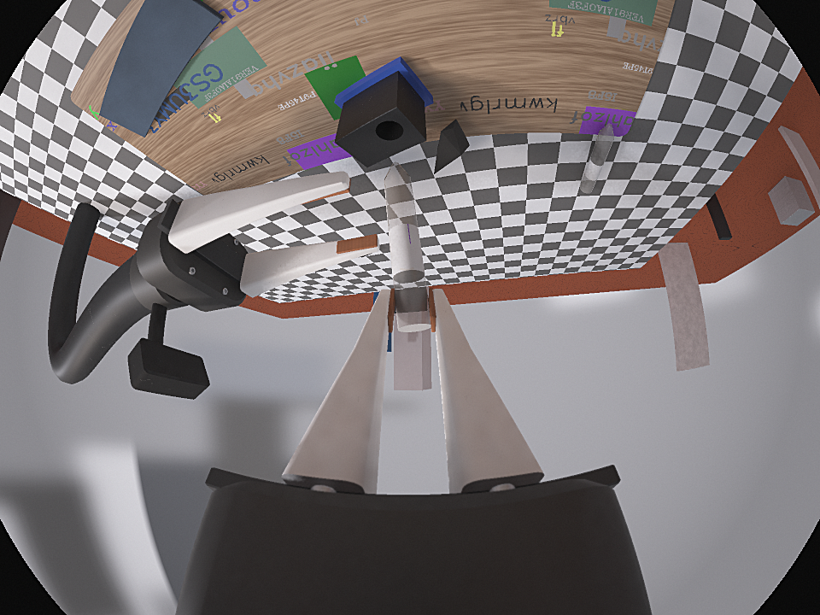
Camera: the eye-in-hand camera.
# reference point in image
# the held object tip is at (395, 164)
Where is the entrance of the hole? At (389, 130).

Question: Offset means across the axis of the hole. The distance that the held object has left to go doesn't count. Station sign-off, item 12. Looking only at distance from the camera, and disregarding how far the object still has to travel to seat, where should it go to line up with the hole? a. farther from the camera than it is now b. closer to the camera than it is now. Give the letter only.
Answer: b
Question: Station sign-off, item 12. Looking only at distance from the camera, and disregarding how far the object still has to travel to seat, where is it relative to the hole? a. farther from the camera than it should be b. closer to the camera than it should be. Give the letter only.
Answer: a
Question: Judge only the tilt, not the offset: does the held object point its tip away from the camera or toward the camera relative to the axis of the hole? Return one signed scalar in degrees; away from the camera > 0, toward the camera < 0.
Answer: 4
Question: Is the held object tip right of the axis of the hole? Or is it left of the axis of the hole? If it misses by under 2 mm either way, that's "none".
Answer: Right
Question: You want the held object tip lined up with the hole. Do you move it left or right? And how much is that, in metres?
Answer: 0.0052 m left
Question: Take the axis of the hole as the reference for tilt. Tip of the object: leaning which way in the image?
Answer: Left
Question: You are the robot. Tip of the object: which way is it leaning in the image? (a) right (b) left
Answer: b
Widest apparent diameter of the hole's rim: 28 px
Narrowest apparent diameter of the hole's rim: 20 px
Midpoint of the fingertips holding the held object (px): (411, 295)
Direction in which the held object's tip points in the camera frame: [-0.11, -0.95, 0.29]
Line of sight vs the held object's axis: 44°
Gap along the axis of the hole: 0.0254 m
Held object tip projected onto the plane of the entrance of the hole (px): (396, 139)
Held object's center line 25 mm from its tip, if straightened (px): (394, 192)
